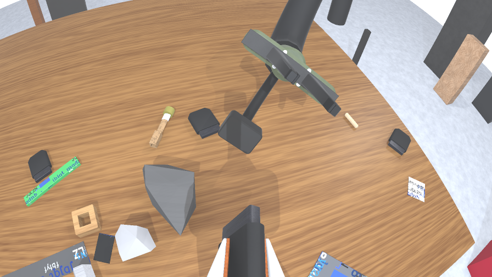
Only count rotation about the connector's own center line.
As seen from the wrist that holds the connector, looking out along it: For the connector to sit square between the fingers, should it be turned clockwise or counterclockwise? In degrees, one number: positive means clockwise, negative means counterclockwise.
-29
